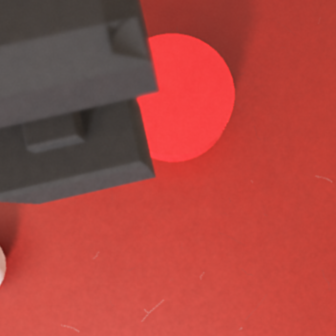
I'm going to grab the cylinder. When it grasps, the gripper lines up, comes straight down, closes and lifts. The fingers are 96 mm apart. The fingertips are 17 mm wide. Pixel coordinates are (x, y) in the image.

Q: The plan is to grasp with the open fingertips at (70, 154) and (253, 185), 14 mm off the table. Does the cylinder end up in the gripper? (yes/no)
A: no
